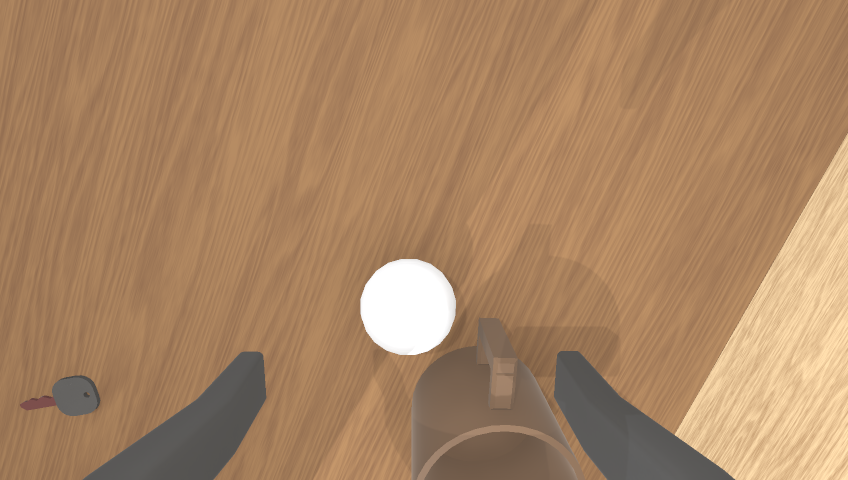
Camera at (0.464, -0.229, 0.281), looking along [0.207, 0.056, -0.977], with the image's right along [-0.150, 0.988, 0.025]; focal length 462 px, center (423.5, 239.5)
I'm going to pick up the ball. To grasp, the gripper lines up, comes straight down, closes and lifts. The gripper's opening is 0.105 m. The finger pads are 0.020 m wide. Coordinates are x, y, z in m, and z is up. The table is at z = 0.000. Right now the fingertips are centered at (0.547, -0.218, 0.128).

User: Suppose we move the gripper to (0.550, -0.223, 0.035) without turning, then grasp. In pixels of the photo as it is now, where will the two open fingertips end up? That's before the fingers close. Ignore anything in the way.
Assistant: (307, 296) and (494, 296)

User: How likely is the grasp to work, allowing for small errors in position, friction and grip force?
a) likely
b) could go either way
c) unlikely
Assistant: b
